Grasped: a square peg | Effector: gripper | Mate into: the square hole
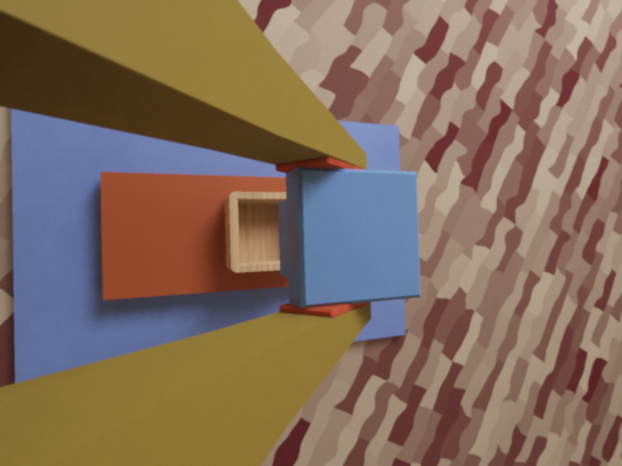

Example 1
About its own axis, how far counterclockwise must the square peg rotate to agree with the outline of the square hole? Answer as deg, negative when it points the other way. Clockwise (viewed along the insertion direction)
0
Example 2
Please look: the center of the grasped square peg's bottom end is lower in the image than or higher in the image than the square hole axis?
lower
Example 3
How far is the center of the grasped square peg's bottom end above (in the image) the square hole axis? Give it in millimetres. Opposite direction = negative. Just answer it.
-4
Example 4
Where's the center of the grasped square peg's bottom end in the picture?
(312, 237)
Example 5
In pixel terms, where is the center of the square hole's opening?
(270, 231)
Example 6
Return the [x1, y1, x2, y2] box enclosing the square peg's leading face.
[278, 202, 345, 274]
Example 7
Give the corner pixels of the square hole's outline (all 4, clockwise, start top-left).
(238, 200), (298, 200), (300, 260), (239, 263)
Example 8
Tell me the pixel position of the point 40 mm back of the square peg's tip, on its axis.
(361, 235)
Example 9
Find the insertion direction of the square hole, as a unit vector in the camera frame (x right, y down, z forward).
[-0.34, 0.03, 0.94]
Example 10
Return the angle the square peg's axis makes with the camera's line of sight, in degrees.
20 degrees
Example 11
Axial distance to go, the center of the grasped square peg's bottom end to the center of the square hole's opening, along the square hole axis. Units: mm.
Hard to tell when looking along the axis: about 25 to 44 mm. A side view would help.
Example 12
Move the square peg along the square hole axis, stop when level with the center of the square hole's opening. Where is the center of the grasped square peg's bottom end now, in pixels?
(284, 238)
